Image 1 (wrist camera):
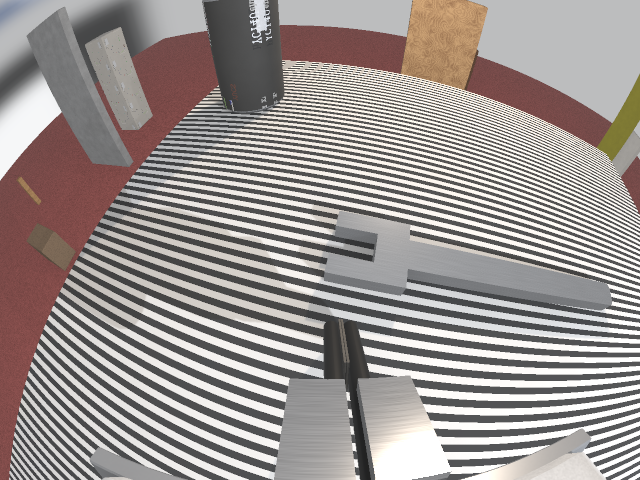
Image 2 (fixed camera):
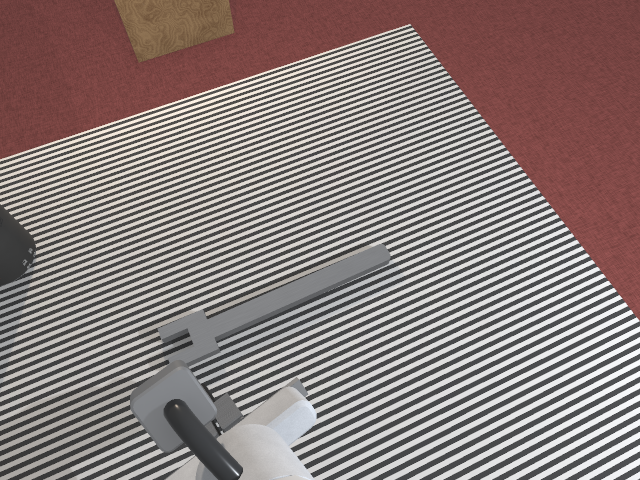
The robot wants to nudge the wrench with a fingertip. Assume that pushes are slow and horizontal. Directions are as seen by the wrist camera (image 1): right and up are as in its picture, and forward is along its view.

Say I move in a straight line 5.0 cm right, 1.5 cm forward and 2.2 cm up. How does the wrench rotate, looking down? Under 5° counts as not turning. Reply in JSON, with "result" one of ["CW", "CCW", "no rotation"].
{"result": "no rotation"}

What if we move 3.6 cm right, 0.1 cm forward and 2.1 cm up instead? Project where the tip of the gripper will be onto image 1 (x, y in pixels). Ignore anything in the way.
(411, 288)
